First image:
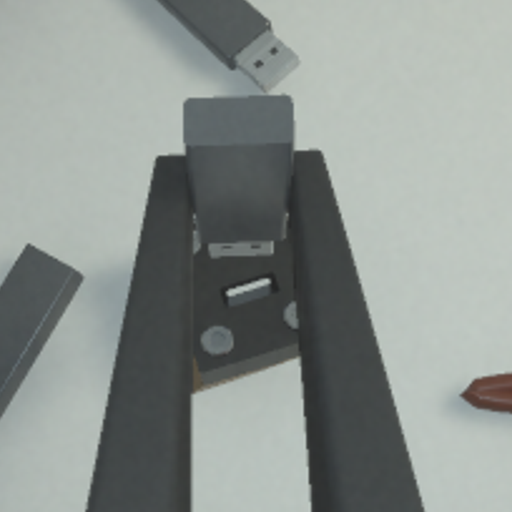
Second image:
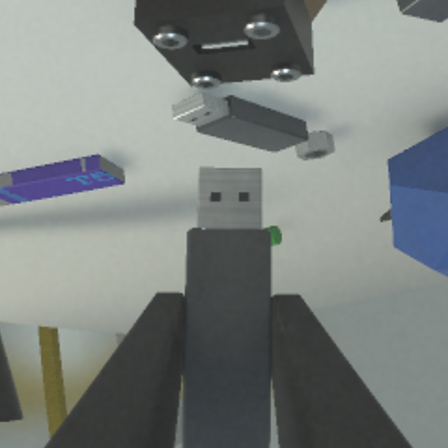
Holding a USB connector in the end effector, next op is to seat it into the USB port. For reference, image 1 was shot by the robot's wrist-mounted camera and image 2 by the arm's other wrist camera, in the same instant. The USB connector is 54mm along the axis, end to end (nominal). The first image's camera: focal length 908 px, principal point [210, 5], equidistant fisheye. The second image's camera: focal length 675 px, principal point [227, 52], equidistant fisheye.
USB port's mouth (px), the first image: [249, 289]
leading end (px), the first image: [240, 245]
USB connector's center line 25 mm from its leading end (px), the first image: [240, 197]
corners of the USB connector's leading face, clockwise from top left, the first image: [209, 235], [271, 232], [273, 255], [209, 257]
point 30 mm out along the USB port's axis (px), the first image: [248, 241]
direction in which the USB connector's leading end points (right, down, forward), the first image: [0.04, 0.56, 0.83]
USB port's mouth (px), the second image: [223, 47]
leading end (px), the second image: [230, 170]
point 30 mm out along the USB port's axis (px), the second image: [222, 193]
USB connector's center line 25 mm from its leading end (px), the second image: [228, 301]
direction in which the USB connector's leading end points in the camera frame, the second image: [0.02, -0.90, 0.43]
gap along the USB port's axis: 25.4 mm
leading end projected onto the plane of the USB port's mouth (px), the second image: [230, 49]
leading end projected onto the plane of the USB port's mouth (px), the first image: [243, 285]
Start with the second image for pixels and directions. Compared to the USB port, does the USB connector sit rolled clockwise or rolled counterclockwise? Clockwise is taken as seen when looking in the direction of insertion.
clockwise
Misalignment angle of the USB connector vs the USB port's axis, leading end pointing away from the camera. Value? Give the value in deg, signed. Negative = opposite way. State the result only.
2
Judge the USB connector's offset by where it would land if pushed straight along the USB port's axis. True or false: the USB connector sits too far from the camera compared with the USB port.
True
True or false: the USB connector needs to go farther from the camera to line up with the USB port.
False
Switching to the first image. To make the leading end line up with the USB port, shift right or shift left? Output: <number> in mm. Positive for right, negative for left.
1.4
